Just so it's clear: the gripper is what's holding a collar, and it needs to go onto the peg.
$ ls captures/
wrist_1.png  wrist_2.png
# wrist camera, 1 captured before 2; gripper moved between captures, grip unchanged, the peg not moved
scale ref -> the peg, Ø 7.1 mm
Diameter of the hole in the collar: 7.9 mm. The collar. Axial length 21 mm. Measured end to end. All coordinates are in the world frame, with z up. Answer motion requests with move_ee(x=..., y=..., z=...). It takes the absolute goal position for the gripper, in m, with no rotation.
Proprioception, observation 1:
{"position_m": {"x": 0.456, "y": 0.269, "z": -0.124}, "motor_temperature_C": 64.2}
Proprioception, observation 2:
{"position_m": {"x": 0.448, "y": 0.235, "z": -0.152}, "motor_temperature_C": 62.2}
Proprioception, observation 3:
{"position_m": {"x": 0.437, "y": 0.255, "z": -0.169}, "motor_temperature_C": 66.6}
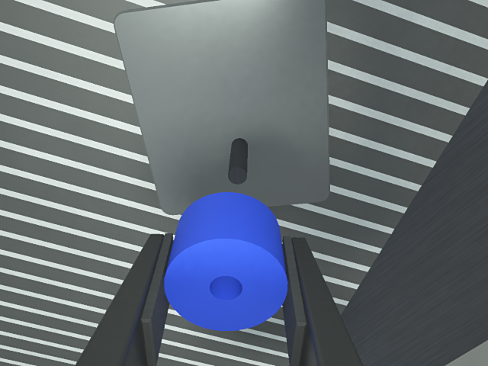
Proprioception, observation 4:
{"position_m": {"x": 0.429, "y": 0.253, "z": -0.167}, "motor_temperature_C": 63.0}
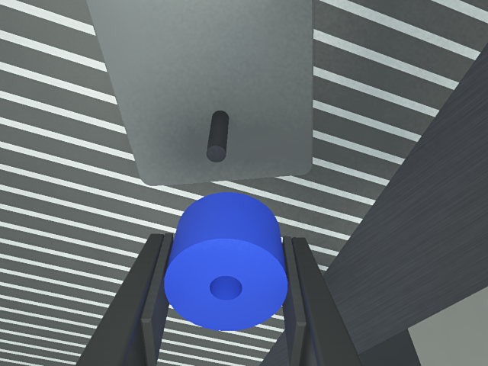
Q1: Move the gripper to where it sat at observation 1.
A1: move_ee(x=0.456, y=0.269, z=-0.124)

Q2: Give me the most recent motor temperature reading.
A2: 63.0 C

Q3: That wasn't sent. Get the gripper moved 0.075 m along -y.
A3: move_ee(x=0.429, y=0.178, z=-0.167)
